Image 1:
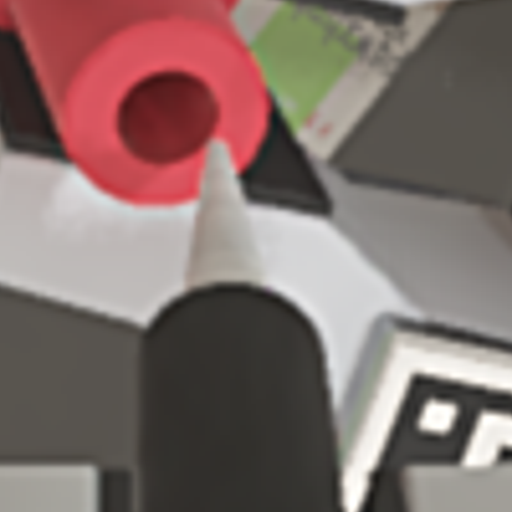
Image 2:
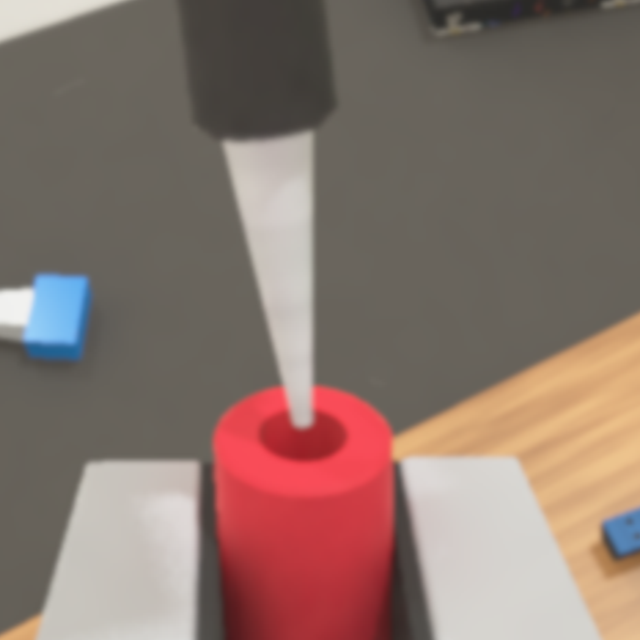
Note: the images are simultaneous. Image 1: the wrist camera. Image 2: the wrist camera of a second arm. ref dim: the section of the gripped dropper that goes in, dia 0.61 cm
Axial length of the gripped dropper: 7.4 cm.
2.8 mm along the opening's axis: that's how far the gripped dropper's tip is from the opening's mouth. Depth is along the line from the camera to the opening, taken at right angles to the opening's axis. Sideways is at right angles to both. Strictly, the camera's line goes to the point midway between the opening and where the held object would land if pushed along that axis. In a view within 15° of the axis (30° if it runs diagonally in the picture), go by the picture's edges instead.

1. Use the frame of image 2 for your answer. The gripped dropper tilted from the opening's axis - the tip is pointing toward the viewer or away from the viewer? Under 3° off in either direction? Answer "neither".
Toward

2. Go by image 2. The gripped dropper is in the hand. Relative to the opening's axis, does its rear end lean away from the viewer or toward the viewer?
Away
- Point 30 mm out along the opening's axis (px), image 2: [295, 46]
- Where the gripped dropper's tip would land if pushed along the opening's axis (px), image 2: [303, 456]

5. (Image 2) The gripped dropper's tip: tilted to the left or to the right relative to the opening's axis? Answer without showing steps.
Right

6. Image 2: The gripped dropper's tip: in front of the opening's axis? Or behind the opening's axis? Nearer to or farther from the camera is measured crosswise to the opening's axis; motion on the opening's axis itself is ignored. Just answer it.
In front

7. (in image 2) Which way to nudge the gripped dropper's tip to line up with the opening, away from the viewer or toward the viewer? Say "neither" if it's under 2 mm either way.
Away
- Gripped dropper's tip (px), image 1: [217, 149]

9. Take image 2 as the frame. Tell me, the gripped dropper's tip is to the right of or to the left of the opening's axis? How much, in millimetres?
0.0 mm
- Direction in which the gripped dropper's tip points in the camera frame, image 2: [0.13, 0.98, 0.15]
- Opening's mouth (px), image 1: [167, 117]
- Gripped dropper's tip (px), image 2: [302, 422]
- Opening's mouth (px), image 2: [302, 434]
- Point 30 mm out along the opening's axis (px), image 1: [300, 391]
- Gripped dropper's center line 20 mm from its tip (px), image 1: [229, 337]
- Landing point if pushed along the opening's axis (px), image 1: [205, 127]
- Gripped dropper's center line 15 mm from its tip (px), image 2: [277, 217]
